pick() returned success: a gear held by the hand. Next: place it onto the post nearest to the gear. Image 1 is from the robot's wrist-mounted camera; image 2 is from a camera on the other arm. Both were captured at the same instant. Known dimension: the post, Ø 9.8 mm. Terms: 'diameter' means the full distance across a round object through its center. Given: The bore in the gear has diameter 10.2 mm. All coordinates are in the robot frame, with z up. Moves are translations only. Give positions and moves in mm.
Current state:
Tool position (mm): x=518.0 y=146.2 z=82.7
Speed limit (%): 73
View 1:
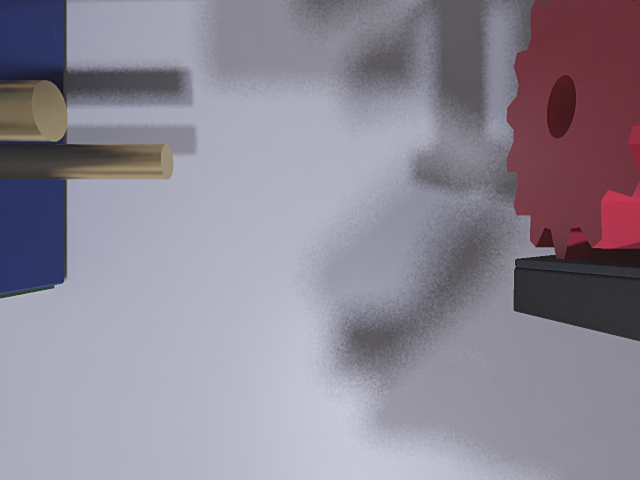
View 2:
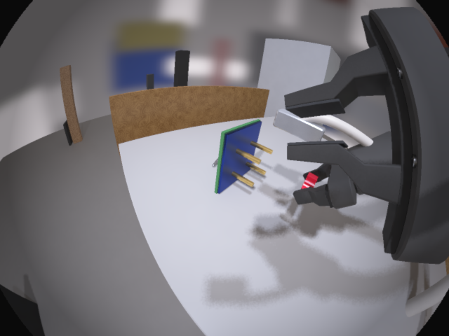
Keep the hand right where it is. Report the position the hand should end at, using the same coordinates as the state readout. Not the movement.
x=518.0 y=146.2 z=82.7

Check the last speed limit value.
73%
